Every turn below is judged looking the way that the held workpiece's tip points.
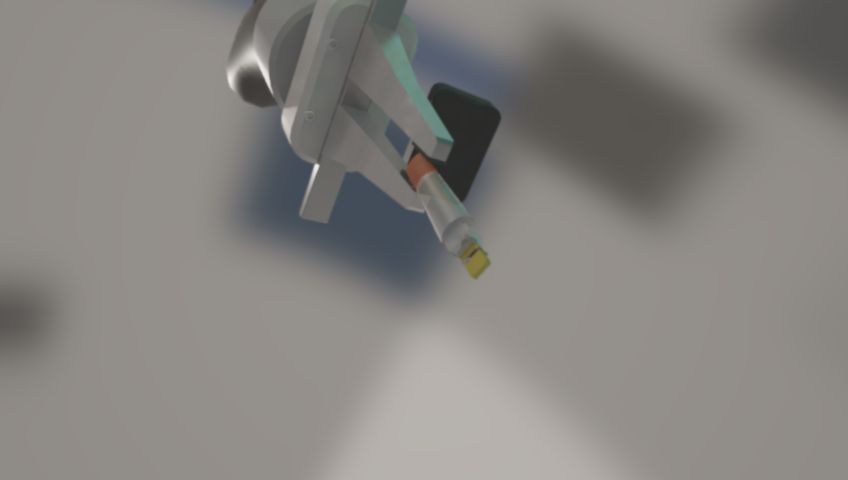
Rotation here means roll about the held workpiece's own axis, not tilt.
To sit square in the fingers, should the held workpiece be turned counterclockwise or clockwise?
Clockwise

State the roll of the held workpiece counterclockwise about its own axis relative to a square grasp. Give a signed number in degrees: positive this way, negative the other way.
15.8
